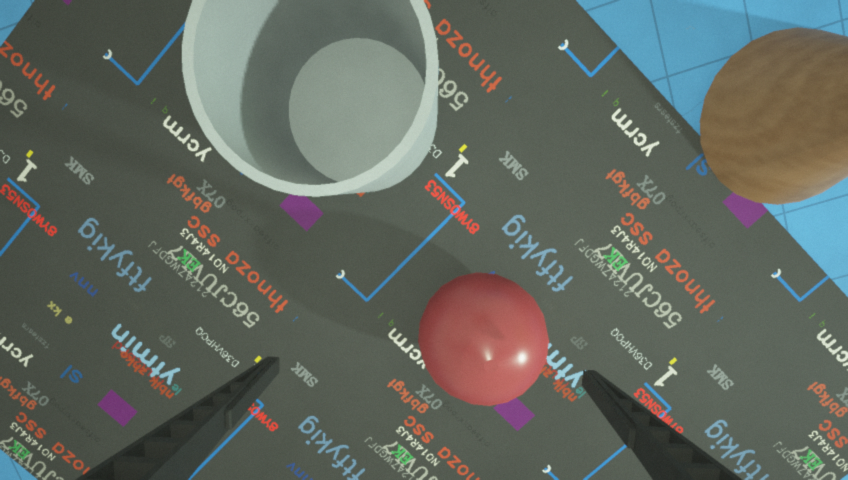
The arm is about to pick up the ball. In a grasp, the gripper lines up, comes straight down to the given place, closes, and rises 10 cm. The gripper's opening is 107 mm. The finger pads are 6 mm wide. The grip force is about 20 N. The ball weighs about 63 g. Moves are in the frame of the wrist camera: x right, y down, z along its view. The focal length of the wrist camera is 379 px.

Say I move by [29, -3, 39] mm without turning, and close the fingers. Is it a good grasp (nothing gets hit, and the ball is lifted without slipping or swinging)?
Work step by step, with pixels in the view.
Open fingertips: [375, 330] and [610, 340]
Their height above the table: 32 mm
Way in: clear.
The fingers overlap it by 27 mm from their tips.
Width at the pads: 57 mm
Once gripped, the pads press on it about 10° from head-on.
Weight: about 63 g
Center of mass: [481, 336], 2 mm horizontally from the middle of where it's gripped
The pads can hold that.
Answer: Yes

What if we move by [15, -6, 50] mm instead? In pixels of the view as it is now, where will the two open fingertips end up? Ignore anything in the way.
[348, 319] and [569, 327]

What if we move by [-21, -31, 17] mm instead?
[242, 273] and [510, 283]
